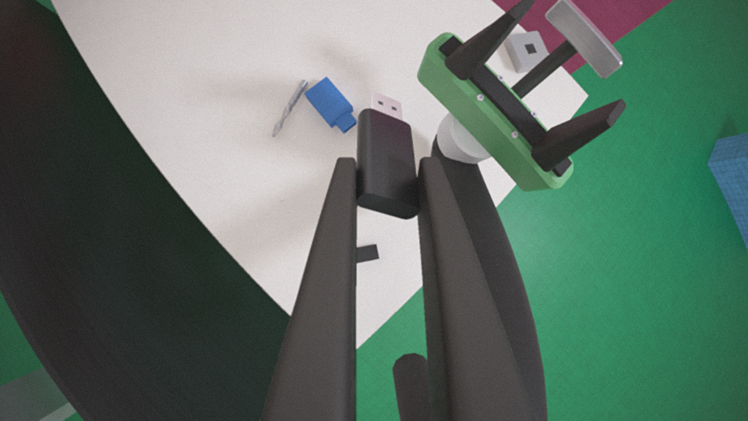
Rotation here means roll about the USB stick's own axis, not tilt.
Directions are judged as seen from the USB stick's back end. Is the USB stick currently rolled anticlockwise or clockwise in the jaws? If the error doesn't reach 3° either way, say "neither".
clockwise
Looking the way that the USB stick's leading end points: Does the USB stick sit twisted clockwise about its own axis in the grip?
yes
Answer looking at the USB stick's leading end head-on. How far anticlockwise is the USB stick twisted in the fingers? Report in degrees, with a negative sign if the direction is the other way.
28
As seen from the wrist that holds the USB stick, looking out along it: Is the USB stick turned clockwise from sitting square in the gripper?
yes
